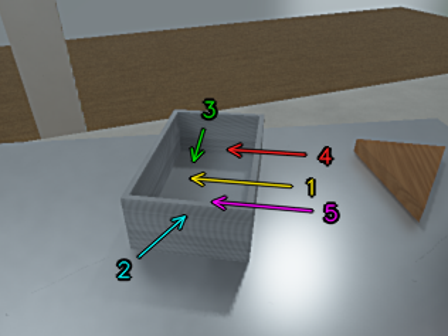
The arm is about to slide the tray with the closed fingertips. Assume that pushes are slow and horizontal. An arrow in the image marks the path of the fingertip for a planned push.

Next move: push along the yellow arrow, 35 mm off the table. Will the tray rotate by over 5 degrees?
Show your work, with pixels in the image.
The push goes from (291, 186) to (192, 178).
In the image, it goes mostly left.
The center of mass is at (205, 179). Projected to the push's height, it's at (205, 156).
The push's line passes below the center of mass.
Pushing left, below the center of mass, turns it clockwise.
Answer: Yes.
